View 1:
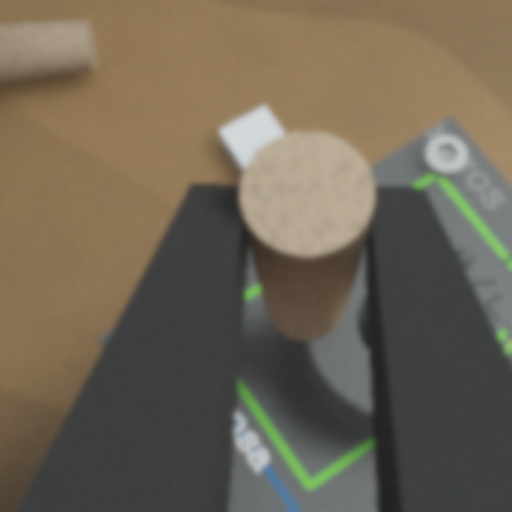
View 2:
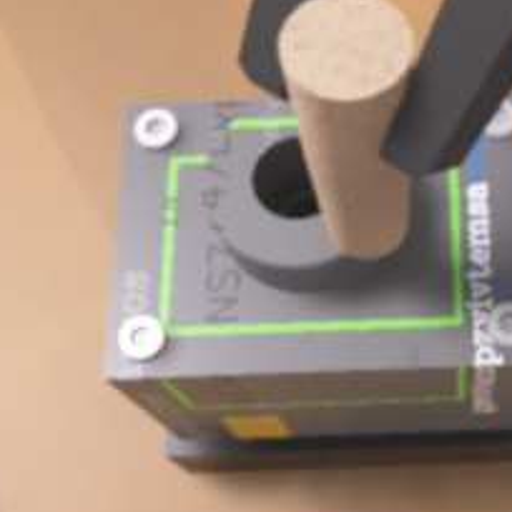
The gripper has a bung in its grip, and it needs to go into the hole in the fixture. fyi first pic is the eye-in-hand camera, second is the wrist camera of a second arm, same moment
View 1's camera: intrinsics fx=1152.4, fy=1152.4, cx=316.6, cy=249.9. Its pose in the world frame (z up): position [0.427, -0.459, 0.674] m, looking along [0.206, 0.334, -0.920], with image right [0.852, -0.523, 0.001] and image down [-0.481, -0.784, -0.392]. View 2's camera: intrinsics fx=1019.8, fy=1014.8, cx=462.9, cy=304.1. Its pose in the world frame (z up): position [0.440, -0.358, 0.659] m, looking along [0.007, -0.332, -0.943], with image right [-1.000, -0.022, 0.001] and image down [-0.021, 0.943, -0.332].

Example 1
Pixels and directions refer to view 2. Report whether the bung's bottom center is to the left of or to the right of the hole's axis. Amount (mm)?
7.4 mm right

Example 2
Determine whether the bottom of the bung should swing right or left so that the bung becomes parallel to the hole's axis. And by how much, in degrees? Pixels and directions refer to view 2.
3 degrees right

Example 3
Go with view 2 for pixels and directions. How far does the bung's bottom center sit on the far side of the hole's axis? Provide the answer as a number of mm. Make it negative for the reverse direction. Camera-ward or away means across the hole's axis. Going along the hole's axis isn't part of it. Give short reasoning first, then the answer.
View 2: bottom at (367, 223), hole at (298, 177)
View 1: bottom at (305, 300), hole at (406, 321)
Let g be the gap along the axis, d the offset away from view 2's camera, and s the offset to the right in view 2
s ≈ 7.4 mm
In view 2 it looks -8.6 mm out along the axis: 0.47 g + 0.88 d - 0.05 s = -8.6
In view 1 it looks -0.2 mm out along the axis: 0.34 g - 0.43 d - 0.83 s = -0.2
Solving: g = 3.4 mm, d = -11.2 mm
So: -11.2

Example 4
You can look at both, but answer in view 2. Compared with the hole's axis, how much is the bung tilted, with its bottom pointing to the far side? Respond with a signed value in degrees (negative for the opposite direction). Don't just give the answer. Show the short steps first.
If it were straight, the bung would be seen about 25° from end-on
It's seen about 28° from end-on
Its top leans 28 - 25 = 3° to the far side, so its bottom points to the near side
So: -3
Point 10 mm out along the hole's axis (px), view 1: (411, 294)
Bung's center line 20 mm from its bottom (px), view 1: (306, 251)
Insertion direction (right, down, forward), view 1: [0.00, 0.39, 0.92]
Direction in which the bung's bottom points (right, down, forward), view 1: [-0.01, 0.32, 0.95]
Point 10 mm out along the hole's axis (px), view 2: (286, 142)
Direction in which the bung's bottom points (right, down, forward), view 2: [-0.03, 0.40, 0.92]
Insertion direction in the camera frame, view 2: [0.00, 0.33, 0.94]
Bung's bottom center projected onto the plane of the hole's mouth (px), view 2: (369, 233)
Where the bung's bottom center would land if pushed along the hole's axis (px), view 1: (306, 309)

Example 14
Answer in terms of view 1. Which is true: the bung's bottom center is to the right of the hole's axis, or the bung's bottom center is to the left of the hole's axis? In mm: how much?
13.4 mm left

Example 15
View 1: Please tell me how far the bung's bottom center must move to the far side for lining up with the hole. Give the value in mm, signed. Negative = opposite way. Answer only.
-0.3
